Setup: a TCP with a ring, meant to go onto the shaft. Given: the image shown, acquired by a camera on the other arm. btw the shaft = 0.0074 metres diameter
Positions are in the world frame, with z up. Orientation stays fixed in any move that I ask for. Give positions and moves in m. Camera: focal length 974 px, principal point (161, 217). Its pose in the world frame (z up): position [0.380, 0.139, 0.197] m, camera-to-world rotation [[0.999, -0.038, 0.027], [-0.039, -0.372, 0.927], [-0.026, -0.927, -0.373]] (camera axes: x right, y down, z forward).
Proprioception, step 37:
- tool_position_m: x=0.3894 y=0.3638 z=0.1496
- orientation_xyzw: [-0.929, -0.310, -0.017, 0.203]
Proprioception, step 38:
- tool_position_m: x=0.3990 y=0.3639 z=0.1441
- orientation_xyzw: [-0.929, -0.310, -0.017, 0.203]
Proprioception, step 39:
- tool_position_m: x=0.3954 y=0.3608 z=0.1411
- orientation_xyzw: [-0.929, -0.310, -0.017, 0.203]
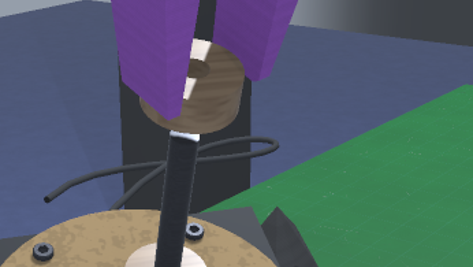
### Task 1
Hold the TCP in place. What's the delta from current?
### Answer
x=0.0000 y=0.0000 z=0.0000
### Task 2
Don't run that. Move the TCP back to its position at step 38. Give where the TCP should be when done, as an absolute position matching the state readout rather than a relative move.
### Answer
x=0.3990 y=0.3639 z=0.1441
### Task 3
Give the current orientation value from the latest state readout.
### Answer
[-0.929, -0.310, -0.017, 0.203]
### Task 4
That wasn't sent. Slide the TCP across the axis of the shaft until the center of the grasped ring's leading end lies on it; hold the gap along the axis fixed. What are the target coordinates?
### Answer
x=0.3954 y=0.3608 z=0.1411
